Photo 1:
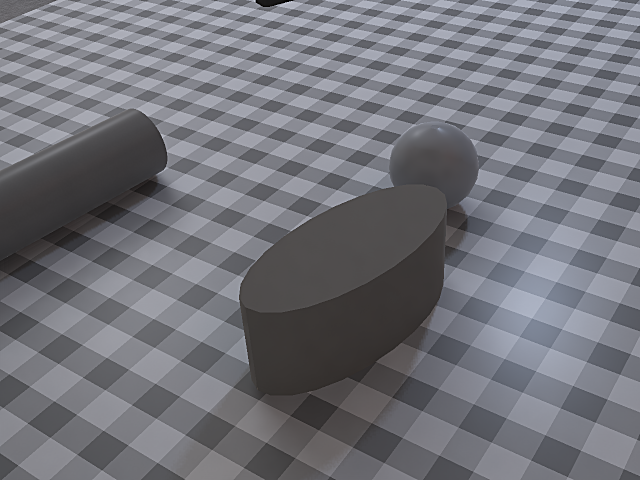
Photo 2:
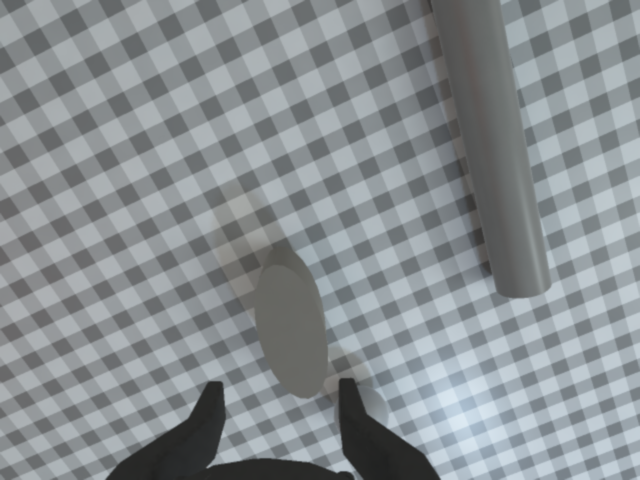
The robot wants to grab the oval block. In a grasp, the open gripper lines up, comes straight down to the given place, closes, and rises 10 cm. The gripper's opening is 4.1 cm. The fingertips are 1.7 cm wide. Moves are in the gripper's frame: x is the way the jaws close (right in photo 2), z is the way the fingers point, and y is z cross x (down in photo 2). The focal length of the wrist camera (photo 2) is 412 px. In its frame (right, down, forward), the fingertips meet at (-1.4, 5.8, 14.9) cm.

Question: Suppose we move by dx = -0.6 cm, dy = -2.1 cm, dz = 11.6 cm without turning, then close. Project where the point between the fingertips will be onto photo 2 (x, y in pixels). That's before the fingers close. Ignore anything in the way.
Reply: (282, 250)

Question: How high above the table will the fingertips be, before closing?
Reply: 2.1 cm

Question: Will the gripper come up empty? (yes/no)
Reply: yes
